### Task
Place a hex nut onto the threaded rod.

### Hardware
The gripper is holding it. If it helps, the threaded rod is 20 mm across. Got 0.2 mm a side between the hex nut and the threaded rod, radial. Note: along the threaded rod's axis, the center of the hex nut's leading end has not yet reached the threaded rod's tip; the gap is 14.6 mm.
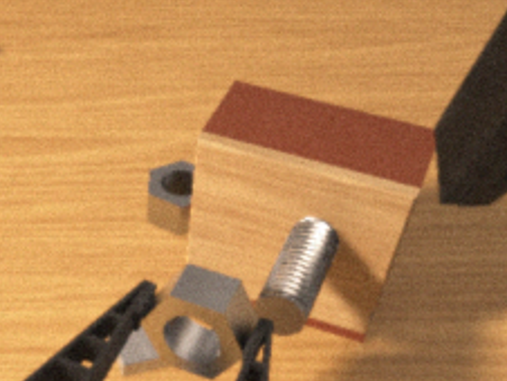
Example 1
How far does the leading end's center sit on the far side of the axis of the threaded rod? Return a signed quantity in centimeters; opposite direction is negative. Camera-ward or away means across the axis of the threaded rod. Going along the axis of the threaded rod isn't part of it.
-0.43

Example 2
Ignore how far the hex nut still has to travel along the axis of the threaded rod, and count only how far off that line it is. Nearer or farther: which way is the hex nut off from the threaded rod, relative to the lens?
Nearer

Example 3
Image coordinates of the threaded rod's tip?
(278, 316)

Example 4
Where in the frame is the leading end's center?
(209, 306)

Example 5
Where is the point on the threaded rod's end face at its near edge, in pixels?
(288, 299)

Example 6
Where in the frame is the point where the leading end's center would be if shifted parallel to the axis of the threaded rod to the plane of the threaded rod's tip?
(223, 279)
